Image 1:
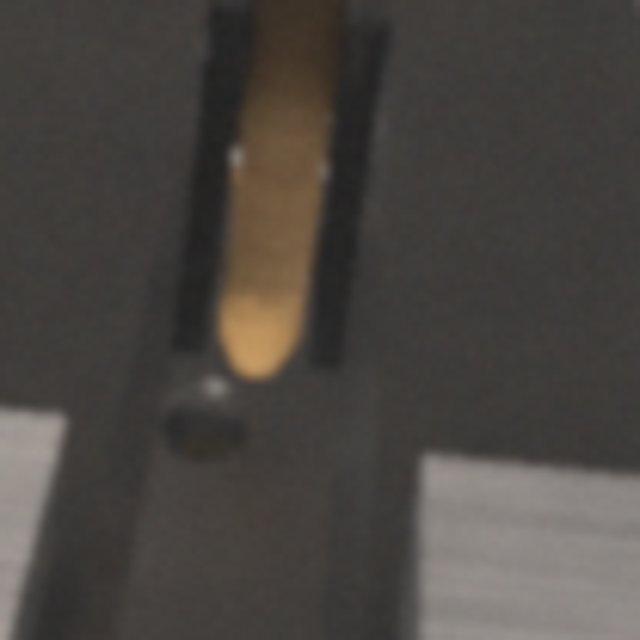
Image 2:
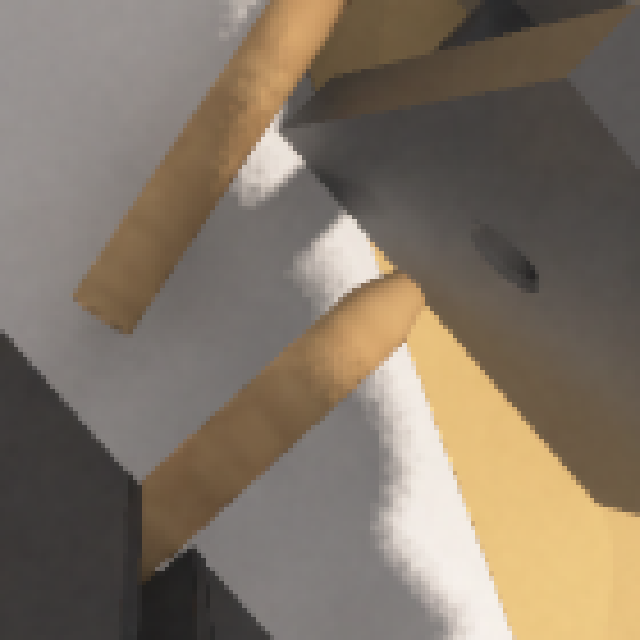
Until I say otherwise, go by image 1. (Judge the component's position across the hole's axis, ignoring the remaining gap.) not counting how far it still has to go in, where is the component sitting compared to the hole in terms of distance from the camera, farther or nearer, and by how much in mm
farther, 0.9 mm

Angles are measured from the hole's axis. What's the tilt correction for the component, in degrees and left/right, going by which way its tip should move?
3° right

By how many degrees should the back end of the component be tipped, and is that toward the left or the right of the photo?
3°, toward the left.

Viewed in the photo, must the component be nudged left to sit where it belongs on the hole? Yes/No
Yes

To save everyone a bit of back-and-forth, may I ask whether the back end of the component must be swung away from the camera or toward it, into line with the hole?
Toward

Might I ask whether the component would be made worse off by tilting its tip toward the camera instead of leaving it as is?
Yes
